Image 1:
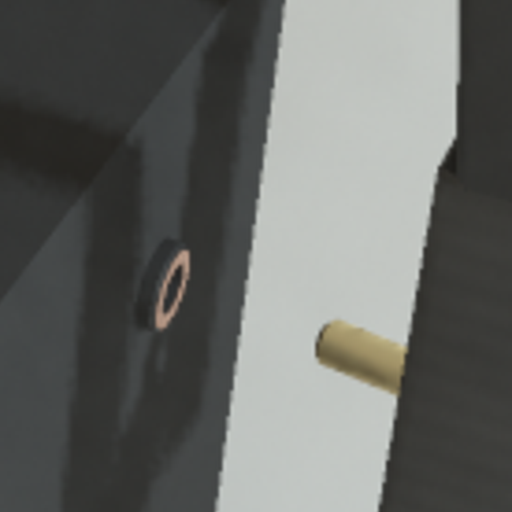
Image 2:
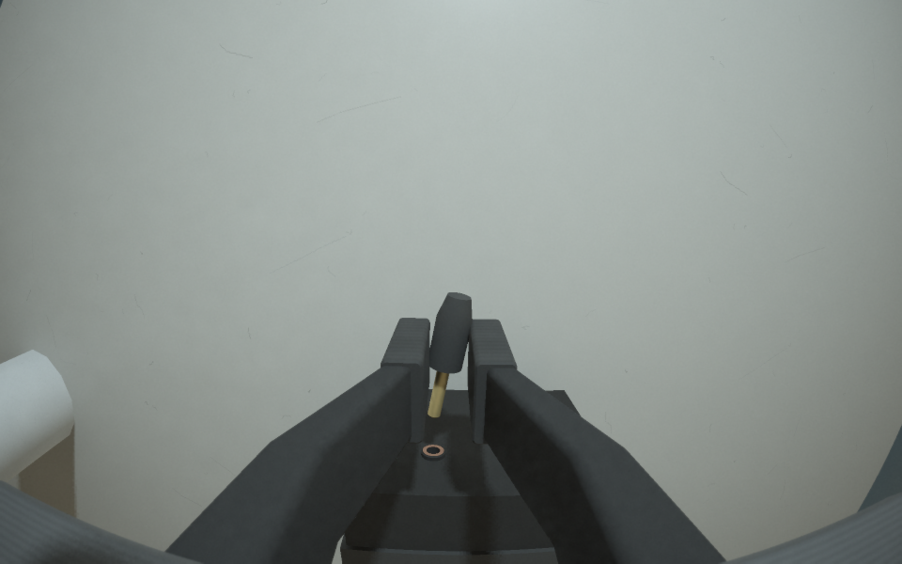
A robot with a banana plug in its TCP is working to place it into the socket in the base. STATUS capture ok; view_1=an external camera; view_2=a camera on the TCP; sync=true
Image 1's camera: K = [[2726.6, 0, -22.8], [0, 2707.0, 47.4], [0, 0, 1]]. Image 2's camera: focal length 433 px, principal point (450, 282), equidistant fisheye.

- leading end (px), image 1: (323, 339)
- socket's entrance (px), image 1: (172, 289)
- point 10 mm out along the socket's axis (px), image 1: (286, 328)
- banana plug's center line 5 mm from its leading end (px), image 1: (377, 361)
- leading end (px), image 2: (433, 415)
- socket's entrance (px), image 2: (433, 450)
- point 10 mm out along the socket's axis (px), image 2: (434, 424)
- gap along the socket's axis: 13.1 mm
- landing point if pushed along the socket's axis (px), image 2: (432, 450)
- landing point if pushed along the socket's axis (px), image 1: (173, 287)
